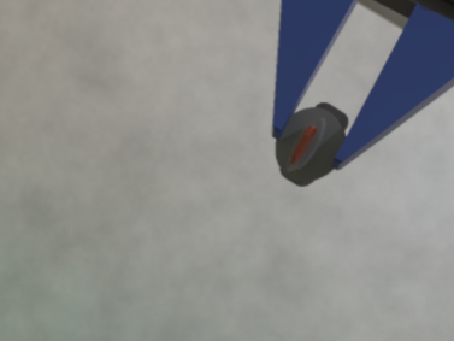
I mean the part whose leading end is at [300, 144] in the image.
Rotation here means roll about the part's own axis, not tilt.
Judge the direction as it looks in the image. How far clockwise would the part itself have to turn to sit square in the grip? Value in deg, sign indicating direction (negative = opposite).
-4

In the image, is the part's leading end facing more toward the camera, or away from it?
toward
